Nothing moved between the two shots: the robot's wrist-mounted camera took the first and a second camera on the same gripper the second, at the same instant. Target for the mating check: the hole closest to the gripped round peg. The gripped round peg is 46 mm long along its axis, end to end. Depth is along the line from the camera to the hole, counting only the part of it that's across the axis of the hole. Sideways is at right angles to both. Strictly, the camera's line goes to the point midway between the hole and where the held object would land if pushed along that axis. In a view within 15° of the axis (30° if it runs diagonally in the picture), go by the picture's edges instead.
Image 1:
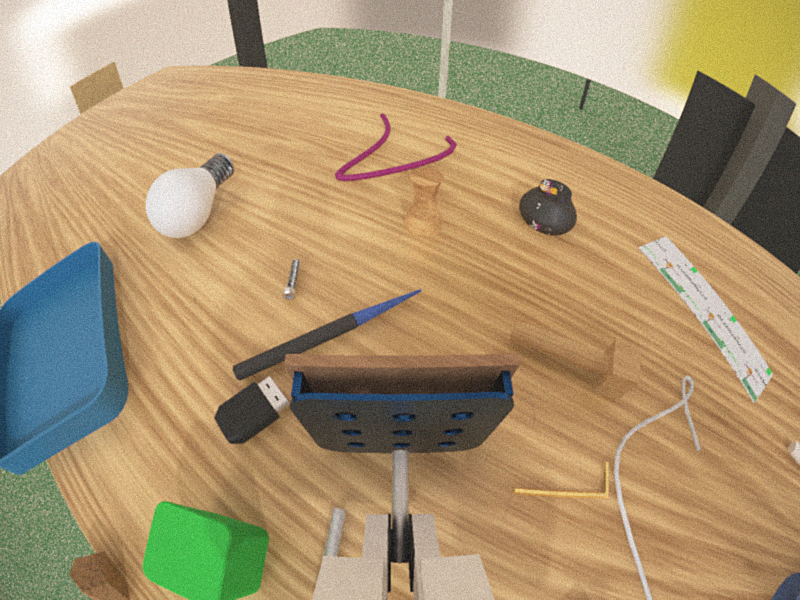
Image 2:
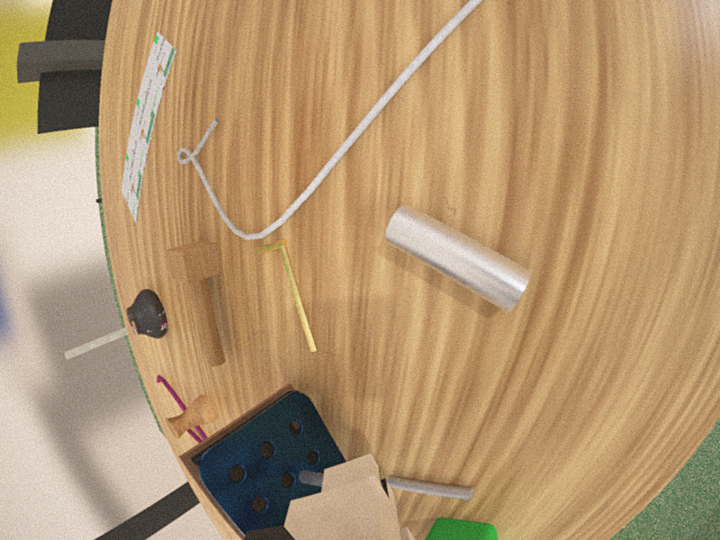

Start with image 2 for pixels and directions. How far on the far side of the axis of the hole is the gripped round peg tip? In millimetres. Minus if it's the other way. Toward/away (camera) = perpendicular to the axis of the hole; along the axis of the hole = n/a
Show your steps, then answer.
Image 2: tip at (303, 476), hole at (288, 480)
Image 1: tip at (400, 451), hole at (402, 433)
Let g be the gap along the axis, d the offset away from image 2's camera, and s the offset downward in image 2
s ≈ -4.2 mm
In image 2 it looks 7.0 mm out along the axis: 0.59 g + 0.81 d + 0.02 s = 7.0
In image 1 it looks 7.8 mm out along the axis: 0.96 g + 0.16 d - 0.22 s = 7.8
Solving: g = 6.5 mm, d = 4.0 mm
Answer: 4.0
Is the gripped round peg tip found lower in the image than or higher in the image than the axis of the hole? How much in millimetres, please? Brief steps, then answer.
Tip at (303, 476), hole at (288, 480)
Gap along the axis ≈ 6.6 mm
Pushed straight in, it lands at (296, 474)
Its miss has a component of 7.5 px toward the top of the picture
Scale that way ≈ 1.8 px/mm
Offset = 7.5 / 1.8 = 4.2 mm
Answer: Higher, 4.2 mm
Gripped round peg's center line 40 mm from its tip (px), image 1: (399, 547)
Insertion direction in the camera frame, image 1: [0.00, -0.79, 0.61]
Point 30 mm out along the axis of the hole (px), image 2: (327, 490)
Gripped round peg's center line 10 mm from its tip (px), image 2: (317, 479)
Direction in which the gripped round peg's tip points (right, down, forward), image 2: [-0.75, 0.33, 0.58]
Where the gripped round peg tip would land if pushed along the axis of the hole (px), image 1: (400, 436)
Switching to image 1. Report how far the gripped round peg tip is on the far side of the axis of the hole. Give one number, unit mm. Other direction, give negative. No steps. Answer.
5.7
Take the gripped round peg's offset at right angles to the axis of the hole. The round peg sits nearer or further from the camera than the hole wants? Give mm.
Further, 5.7 mm.
